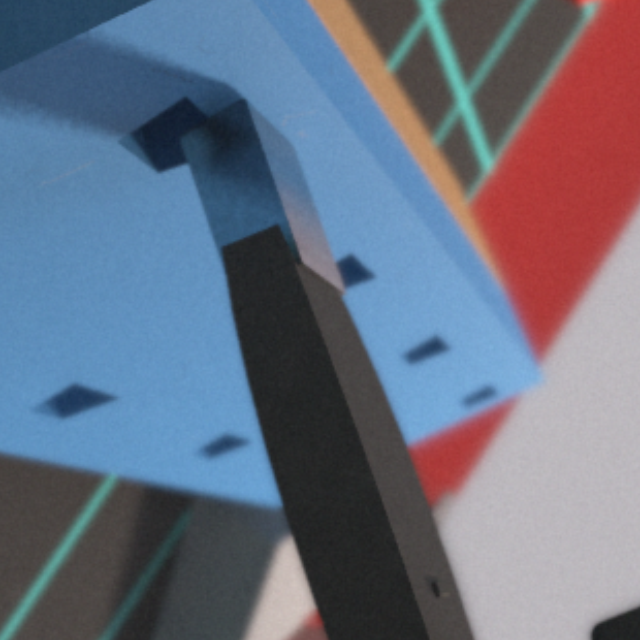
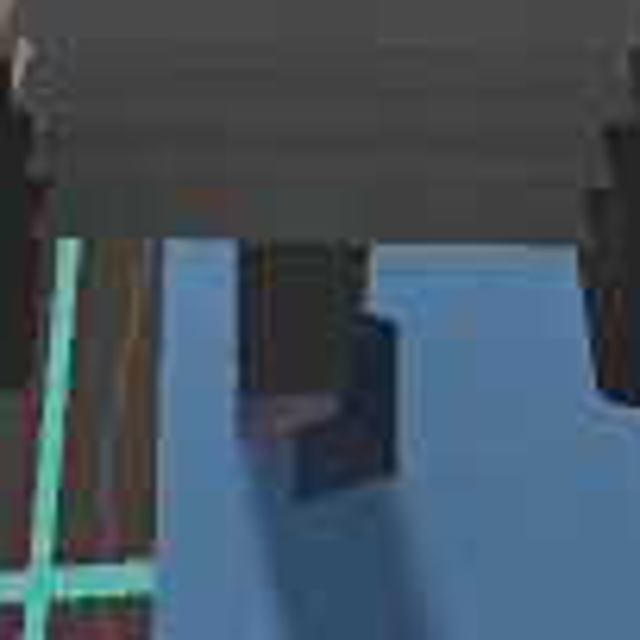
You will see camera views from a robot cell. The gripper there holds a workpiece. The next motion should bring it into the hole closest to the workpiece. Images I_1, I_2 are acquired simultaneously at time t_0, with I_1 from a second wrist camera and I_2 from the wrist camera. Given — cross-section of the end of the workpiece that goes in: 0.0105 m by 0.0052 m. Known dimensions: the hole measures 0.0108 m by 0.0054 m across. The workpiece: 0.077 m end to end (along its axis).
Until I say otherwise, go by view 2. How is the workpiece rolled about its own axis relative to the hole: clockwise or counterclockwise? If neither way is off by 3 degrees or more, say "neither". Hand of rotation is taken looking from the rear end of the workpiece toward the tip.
neither

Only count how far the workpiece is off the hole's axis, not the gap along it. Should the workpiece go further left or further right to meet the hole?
right

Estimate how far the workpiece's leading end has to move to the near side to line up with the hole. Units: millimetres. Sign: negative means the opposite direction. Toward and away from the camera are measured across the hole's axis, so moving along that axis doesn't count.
2.8

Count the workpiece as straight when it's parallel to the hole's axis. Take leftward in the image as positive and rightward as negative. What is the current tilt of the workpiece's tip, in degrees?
3°
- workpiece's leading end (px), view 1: [233, 134]
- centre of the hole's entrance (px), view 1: [176, 140]
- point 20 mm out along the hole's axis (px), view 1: [290, 421]
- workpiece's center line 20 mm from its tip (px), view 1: [330, 416]
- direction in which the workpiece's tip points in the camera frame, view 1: [-0.35, -0.90, 0.25]
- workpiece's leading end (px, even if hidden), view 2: [285, 341]
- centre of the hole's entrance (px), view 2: [346, 394]
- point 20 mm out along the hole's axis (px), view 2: [334, 265]
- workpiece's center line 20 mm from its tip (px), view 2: [292, 208]
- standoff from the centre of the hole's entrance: 0.3 mm
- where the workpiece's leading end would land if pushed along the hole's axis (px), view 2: [285, 343]
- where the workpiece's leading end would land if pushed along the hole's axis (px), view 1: [232, 130]
